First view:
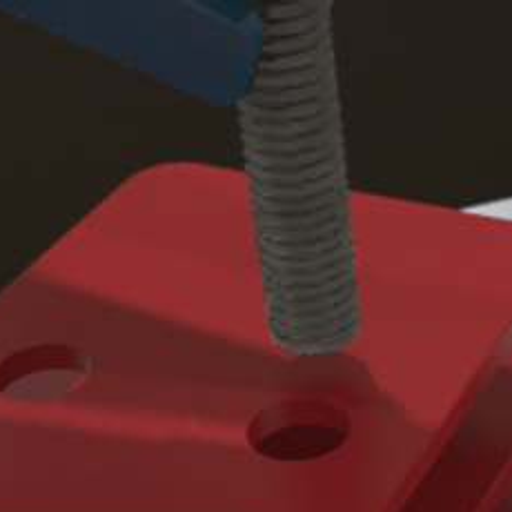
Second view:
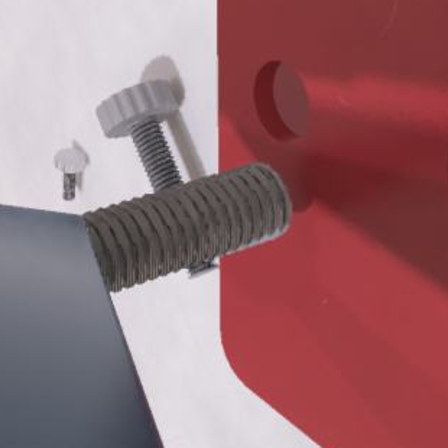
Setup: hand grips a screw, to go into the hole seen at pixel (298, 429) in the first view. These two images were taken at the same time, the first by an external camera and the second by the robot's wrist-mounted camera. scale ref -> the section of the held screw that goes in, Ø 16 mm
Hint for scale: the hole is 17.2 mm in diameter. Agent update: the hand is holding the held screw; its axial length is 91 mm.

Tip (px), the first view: (315, 331)
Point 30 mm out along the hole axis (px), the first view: (277, 270)
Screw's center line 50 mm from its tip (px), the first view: (281, 48)
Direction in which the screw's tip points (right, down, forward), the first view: [0.02, 0.73, 0.68]
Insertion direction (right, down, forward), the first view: [0.02, 0.74, 0.68]
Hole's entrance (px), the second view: (280, 102)
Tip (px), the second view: (267, 199)
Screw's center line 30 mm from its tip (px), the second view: (141, 239)
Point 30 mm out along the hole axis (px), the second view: (156, 135)
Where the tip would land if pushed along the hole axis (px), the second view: (295, 190)
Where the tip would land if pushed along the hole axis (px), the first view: (319, 366)
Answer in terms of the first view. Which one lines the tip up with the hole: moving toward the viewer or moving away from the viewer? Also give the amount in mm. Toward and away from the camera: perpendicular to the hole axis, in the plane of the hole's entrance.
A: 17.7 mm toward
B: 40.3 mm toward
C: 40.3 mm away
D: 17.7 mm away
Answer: A
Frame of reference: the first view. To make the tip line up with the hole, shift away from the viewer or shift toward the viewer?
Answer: Toward
